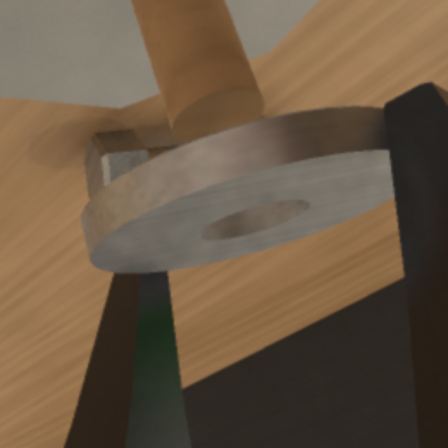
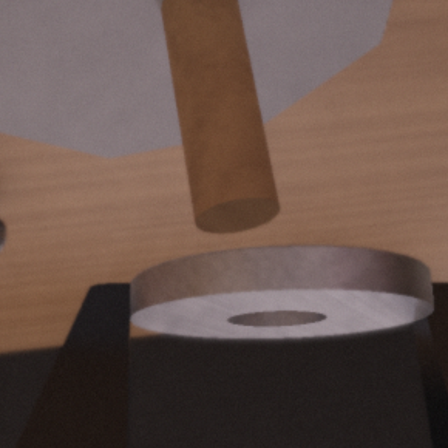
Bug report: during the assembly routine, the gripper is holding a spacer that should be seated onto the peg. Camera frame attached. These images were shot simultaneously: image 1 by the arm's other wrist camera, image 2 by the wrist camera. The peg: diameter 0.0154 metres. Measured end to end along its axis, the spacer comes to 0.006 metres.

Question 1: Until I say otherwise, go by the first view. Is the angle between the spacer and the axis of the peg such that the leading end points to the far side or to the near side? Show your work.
Leading end at (241, 181)
10 mm back along its center line: (261, 246)
If it were straight, that would be at (263, 242)
The difference has a component of 3.7 px to the far side
At about 2.41 px/mm, that's 3.7 / 2.41 = 1.5 mm
Its tail end leans asin(1.5 / 10) = 9° that way, so its leading end points to the near side
=> Near side
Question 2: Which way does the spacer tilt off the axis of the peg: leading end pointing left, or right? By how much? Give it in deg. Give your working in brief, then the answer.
Leading end at (241, 181)
10 mm back along its center line: (261, 246)
If it were straight, that would be at (263, 242)
The difference has a component of 2.7 px left
At about 7.16 px/mm, that's 2.7 / 7.16 = 0.4 mm
Its tail end leans asin(0.4 / 10) = 2° that way, so its leading end points right
=> Right, 2 degrees
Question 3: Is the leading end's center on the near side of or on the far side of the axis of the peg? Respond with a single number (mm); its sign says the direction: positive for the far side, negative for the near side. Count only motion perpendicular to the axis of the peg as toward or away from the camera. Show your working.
The first view: leading end at (241, 181), peg at (218, 117)
The second view: leading end at (274, 283), peg at (237, 216)
Let g be the gap along the axis, d the offset away from the first view's camera, and s the offset to the right in the first view
s ≈ 0.2 mm
In the first view it looks 9.9 mm out along the axis: 0.87 g + 0.49 d = 9.9
In the second view it looks 4.1 mm across the axis (right is positive): -0.75 d + 0.66 s = 4.1
Solving: g = 14.4 mm, d = -5.3 mm
=> -5.3
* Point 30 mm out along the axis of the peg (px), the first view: (278, 290)
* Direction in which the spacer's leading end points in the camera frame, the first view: [-0.24, -0.92, 0.30]
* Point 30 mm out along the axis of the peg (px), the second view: (267, 381)
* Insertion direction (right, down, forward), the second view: [-0.13, -0.95, 0.29]
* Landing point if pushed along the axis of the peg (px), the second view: (259, 204)
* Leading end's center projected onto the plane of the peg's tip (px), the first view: (213, 101)
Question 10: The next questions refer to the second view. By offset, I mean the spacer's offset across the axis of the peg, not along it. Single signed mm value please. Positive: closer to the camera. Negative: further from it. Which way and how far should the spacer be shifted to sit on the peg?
-3.4
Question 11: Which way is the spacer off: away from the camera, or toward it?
toward
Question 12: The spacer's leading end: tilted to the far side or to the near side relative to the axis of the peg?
Near side
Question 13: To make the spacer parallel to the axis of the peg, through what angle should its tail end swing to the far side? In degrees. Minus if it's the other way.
-4
